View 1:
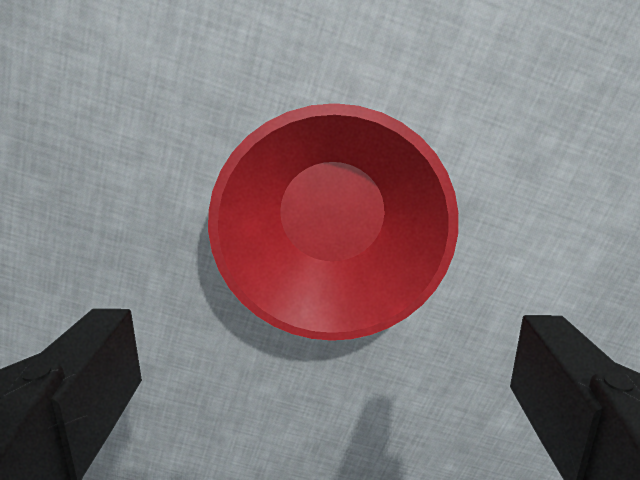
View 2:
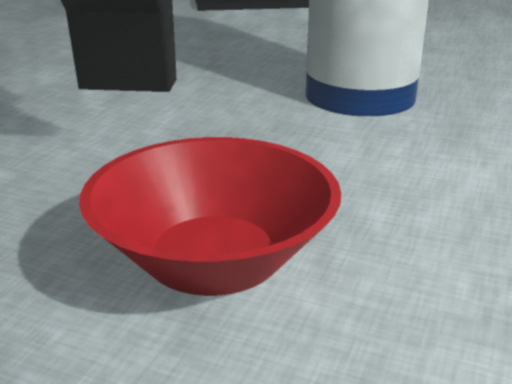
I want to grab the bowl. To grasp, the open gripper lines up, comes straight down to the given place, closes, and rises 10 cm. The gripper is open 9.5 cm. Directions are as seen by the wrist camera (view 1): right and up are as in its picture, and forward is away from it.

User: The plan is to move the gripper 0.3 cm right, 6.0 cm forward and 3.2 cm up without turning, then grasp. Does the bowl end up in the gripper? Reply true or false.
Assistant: true

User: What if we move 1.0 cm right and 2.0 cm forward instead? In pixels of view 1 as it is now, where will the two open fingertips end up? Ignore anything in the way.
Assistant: (196, 330) and (519, 336)

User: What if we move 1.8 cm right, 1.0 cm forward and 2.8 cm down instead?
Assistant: (216, 440) and (565, 447)

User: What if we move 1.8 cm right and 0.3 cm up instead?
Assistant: (209, 333) and (589, 339)

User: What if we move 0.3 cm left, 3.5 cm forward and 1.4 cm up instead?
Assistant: (170, 278) and (461, 282)
